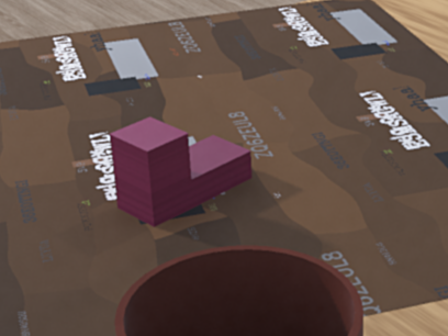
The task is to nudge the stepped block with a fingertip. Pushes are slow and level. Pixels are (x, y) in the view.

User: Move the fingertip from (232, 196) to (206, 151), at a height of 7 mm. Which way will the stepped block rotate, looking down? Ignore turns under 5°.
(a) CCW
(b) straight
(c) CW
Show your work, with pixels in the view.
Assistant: In the view, it goes mostly up.
The center of mass is at (172, 170). Projected to the push's height, it's at (174, 187).
The push's line passes right of the center of mass.
Pushing up, right of the center of mass, turns it counterclockwise.
Answer: a
